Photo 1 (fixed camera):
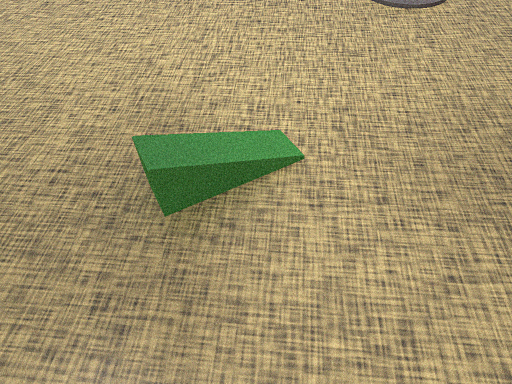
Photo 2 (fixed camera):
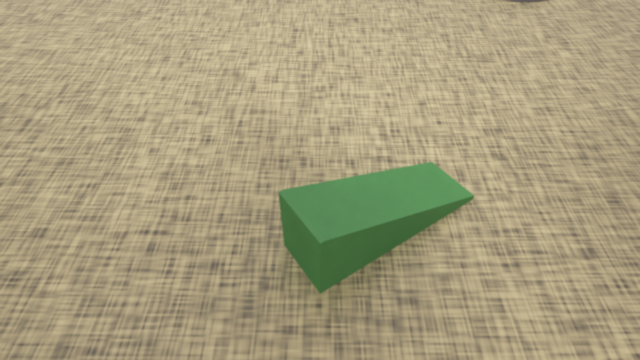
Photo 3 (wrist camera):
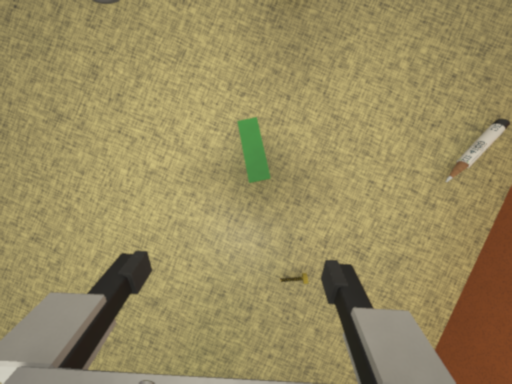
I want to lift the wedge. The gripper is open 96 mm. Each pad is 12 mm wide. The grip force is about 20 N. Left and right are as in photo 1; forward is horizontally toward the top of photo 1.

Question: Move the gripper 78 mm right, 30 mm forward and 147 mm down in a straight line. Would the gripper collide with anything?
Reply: No.
